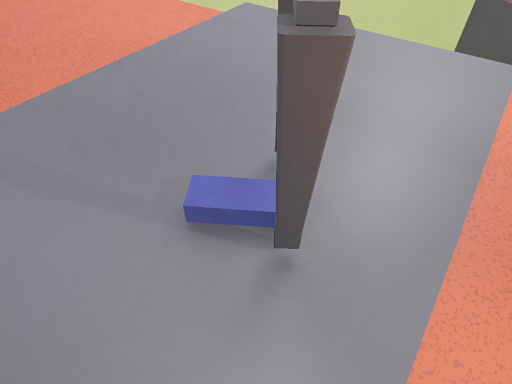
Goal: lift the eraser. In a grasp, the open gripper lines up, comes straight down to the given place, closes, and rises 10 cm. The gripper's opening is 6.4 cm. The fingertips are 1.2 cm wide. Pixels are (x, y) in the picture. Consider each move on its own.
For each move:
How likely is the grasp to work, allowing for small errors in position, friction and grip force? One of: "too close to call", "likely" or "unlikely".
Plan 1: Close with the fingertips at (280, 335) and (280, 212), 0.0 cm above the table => unlikely
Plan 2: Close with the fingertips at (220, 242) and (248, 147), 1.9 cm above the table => unlikely
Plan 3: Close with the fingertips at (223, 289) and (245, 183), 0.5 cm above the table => likely
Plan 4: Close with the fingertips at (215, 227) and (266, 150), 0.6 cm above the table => likely
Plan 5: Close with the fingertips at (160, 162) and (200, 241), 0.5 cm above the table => unlikely
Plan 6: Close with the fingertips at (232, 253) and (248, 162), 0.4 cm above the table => likely
